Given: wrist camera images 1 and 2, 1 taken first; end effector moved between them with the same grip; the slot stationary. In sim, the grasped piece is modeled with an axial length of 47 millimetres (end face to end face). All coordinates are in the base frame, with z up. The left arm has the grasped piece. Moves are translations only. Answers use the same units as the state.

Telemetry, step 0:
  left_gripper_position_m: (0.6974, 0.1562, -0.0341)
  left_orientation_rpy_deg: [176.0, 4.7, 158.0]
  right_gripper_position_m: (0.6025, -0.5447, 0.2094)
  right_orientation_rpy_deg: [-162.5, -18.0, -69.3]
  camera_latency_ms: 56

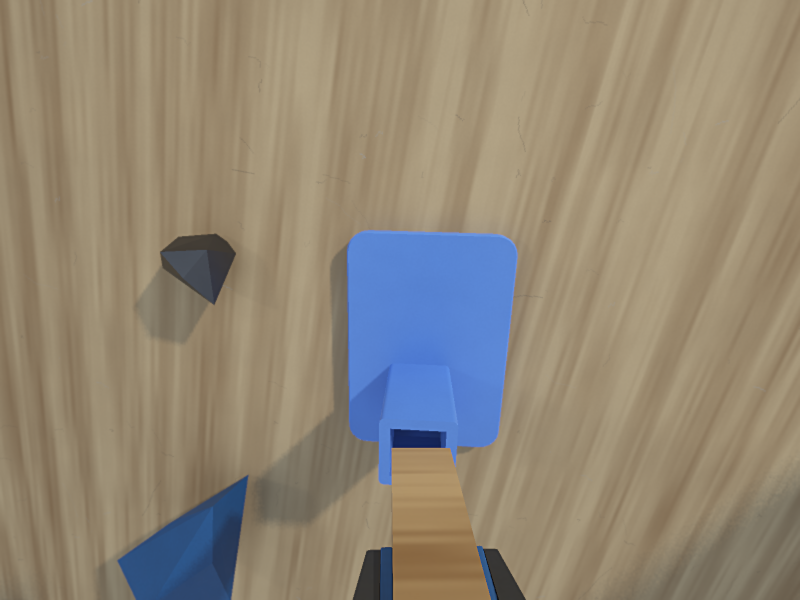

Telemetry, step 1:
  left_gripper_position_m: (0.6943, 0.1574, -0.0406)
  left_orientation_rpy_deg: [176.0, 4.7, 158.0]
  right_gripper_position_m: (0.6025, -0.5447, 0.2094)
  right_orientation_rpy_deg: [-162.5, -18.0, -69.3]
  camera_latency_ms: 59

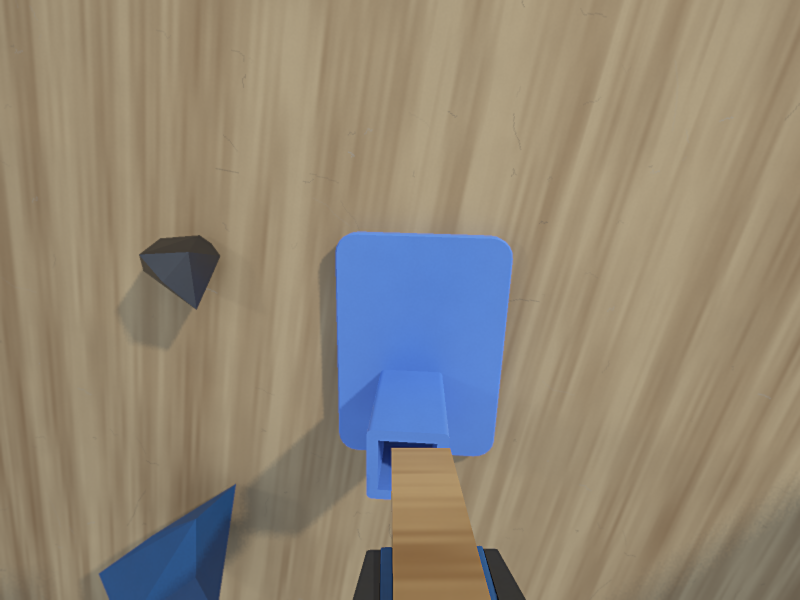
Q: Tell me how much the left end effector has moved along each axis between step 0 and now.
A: (-0.0031, 0.0012, -0.0065)
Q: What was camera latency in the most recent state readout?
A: 59 ms
